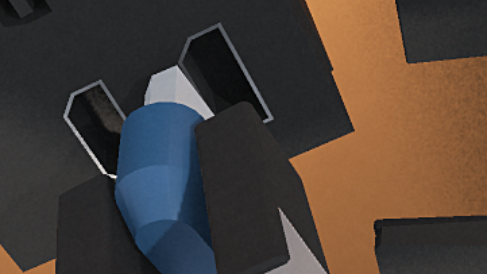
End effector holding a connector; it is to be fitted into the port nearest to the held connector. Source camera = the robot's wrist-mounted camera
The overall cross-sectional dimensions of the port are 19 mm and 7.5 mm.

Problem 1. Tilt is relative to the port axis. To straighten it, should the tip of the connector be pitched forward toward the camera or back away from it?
The tip should be pitched back away from the camera.

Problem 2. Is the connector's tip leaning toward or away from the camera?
It's leaning toward the camera.

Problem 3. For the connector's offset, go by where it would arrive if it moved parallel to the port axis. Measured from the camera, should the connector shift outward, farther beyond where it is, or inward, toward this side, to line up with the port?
Inward

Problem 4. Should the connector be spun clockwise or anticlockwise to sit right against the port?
clockwise

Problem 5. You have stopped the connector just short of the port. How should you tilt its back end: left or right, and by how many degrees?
Right, 7°

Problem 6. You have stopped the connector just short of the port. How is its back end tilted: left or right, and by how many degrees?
Left, 7°

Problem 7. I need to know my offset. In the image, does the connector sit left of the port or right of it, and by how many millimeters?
Left of it, 6.2 mm

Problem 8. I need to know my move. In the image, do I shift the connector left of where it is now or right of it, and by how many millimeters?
Right of it, 6.2 mm

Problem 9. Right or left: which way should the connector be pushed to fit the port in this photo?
It should be pushed to the right.
